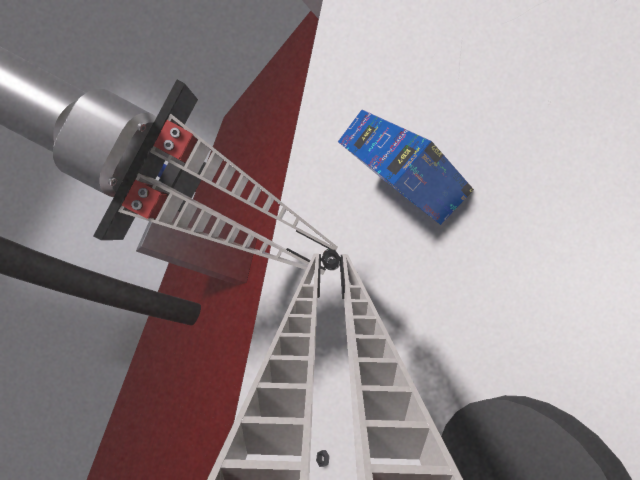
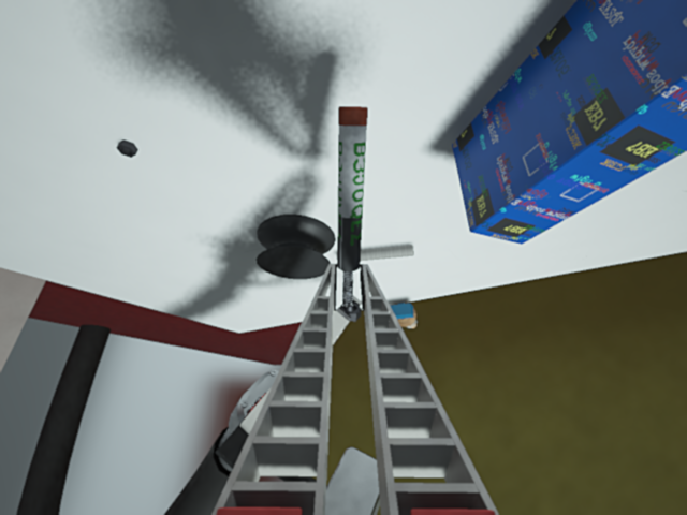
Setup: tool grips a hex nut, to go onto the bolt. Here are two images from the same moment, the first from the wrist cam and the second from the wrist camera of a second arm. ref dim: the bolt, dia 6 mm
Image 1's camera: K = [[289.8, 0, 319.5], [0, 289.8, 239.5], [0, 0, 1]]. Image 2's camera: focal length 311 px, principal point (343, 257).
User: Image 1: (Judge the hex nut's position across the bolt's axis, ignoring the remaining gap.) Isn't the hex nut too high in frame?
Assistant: Yes

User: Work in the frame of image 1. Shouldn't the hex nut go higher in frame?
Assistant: No

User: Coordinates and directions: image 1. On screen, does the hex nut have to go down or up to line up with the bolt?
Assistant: Down

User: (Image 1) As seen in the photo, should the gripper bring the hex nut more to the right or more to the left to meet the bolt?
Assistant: It should bring it more to the right.

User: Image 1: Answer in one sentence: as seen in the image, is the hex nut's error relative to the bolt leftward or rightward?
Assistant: Its error is leftward.

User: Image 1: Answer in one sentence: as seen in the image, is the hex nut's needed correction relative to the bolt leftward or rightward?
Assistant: Its needed correction is rightward.
